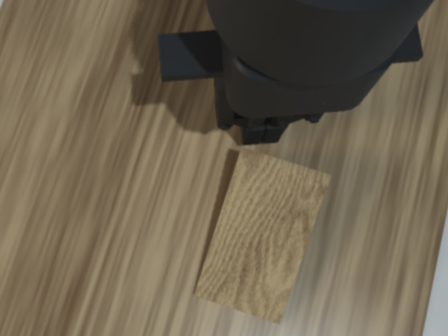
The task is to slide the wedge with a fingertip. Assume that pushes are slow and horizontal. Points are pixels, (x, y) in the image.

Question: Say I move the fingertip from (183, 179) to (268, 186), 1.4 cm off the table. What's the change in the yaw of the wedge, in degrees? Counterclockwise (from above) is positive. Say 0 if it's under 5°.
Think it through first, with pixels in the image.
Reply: In the image, it goes mostly right.
The center of mass is at (265, 219).
The push's line passes above the center of mass.
Pushing right, above the center of mass, turns it clockwise.
Answer: -32
